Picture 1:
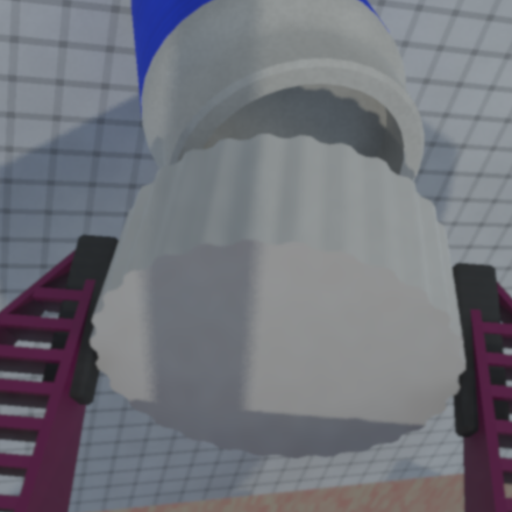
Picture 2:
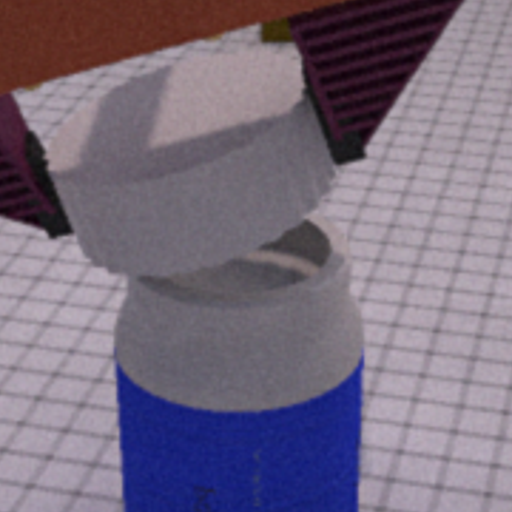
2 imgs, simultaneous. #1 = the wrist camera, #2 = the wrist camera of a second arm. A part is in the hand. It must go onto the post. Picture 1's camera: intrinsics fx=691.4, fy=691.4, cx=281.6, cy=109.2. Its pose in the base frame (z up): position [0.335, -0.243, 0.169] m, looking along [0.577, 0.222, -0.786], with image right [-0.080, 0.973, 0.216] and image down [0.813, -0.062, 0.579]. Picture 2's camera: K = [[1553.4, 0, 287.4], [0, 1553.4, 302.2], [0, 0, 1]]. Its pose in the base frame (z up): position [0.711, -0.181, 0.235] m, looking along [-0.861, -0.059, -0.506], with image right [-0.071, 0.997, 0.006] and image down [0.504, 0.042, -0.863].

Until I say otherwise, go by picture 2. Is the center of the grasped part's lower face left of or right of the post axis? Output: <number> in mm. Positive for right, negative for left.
-6.4

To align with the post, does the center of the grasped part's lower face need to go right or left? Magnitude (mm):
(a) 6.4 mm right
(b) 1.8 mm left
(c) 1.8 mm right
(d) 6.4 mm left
a

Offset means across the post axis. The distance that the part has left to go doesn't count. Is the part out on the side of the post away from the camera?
No

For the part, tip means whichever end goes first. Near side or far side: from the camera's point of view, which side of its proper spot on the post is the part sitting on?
Near side

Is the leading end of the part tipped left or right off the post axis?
right
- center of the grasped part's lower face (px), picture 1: (284, 257)
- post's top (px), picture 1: (301, 174)
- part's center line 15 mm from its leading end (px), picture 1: (278, 332)
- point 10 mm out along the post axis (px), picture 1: (315, 211)
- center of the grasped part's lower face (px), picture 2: (207, 202)
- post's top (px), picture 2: (238, 247)
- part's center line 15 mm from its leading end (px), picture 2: (184, 139)
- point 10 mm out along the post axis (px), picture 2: (237, 205)
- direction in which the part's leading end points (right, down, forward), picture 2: [0.28, 0.82, 0.50]
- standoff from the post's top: 13.8 mm
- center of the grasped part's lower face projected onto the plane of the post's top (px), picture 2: (208, 261)
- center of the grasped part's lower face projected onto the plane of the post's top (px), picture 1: (268, 203)

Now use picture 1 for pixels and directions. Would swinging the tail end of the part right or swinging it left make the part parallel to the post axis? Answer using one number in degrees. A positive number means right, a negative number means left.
16

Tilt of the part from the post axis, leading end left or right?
right

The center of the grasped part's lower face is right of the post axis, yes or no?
no
